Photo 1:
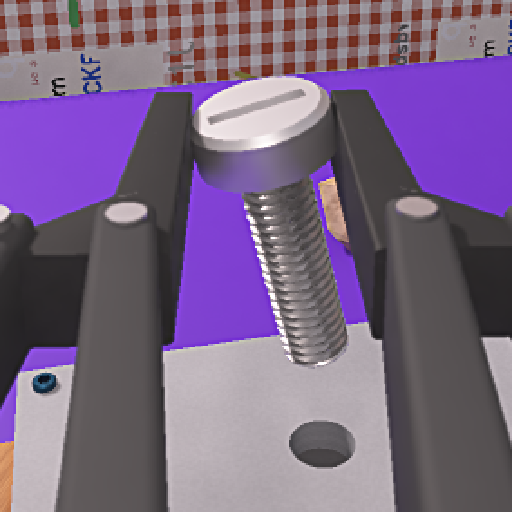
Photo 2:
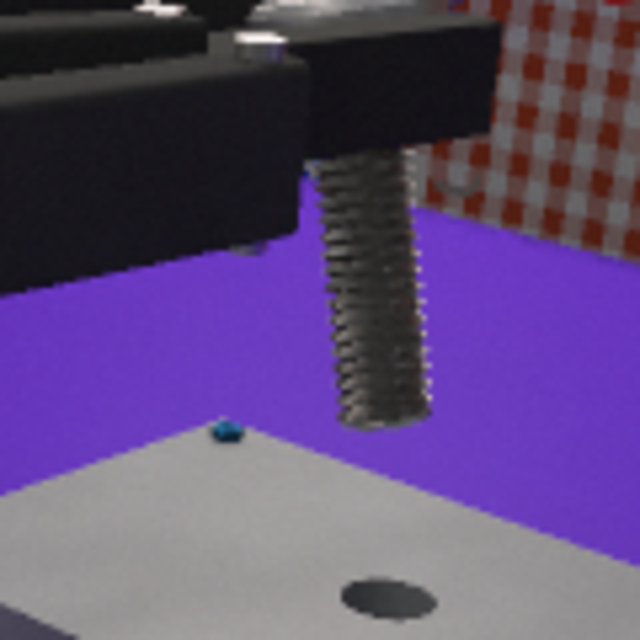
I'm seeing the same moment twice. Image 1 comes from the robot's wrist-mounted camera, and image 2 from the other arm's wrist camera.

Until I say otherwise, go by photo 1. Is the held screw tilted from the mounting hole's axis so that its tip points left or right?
right

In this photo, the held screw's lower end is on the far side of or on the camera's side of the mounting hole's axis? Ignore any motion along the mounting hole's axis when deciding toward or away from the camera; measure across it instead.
camera's side

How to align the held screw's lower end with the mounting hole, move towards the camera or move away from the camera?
away

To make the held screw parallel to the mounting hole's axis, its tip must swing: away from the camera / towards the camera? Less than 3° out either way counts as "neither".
towards

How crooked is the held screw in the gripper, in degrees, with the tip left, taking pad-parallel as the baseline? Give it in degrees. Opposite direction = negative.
-13

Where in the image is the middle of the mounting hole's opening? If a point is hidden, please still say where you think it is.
(322, 443)

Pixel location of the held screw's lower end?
(316, 345)

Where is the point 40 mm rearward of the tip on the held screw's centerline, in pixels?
(268, 152)

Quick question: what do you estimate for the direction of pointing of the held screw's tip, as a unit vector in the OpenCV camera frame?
[0.21, 0.89, 0.41]

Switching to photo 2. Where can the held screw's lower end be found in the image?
(385, 419)

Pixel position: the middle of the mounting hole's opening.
(388, 599)

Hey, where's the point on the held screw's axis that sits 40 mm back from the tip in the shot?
(353, 73)

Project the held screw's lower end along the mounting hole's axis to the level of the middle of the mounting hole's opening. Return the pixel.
(363, 599)

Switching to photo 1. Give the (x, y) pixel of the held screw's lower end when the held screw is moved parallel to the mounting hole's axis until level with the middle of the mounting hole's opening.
(314, 454)
